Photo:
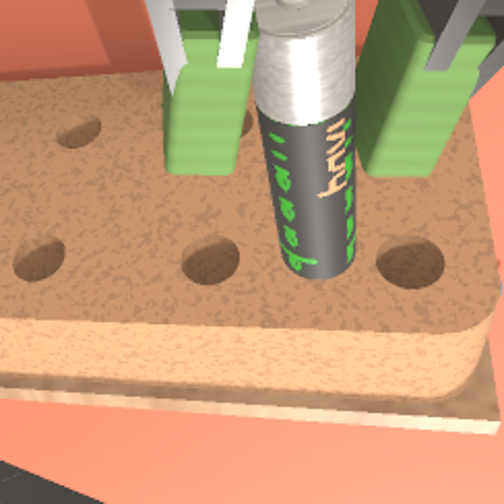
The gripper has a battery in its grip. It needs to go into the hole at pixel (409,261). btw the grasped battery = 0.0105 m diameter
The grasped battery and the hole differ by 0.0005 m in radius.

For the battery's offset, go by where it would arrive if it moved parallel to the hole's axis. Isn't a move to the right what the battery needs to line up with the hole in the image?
Yes
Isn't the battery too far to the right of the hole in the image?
No
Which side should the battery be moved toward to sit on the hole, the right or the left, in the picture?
right
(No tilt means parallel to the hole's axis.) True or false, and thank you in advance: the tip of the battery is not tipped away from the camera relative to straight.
False
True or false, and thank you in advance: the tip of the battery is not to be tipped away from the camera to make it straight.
True
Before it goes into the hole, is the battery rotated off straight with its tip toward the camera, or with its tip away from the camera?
It's rotated with its tip away from the camera.
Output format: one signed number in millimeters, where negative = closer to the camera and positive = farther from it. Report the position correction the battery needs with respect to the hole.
14
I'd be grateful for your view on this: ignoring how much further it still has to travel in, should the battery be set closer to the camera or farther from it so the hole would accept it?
farther
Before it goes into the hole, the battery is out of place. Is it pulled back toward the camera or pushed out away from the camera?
Pulled back
